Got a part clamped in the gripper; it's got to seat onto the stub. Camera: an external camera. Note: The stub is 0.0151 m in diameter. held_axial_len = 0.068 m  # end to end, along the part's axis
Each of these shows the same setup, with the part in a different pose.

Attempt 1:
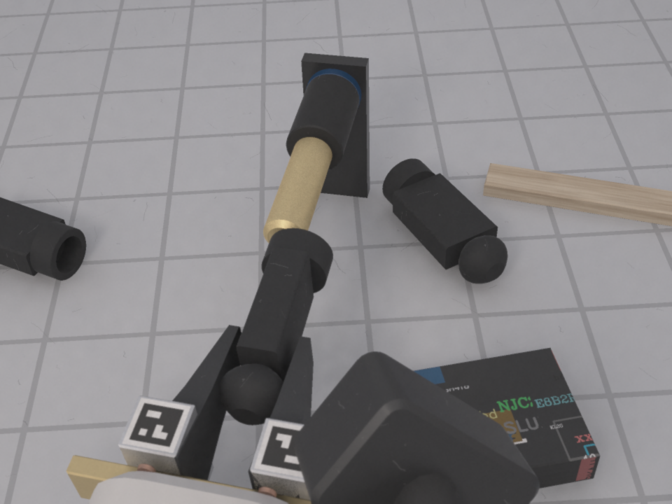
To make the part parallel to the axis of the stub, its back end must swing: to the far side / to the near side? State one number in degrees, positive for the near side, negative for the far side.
+5.3

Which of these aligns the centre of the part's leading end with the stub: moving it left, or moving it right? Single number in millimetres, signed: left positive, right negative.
+7.4

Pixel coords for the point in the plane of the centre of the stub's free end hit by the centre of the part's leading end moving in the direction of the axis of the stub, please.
[303, 244]

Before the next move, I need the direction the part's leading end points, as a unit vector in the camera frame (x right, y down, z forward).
[0.22, -0.75, 0.63]

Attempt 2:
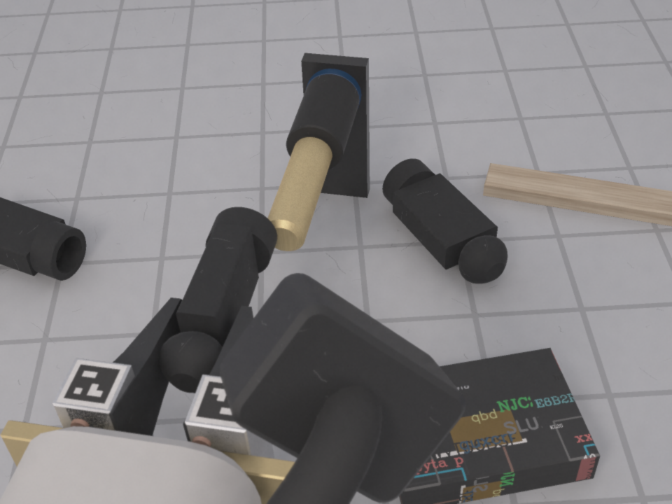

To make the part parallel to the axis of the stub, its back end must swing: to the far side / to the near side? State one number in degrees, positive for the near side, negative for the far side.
0.0

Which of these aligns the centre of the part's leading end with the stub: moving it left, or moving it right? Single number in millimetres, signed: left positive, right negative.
-13.0

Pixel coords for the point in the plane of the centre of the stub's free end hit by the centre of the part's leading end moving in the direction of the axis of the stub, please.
[246, 230]

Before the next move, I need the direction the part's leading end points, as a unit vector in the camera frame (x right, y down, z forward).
[0.20, -0.69, 0.70]
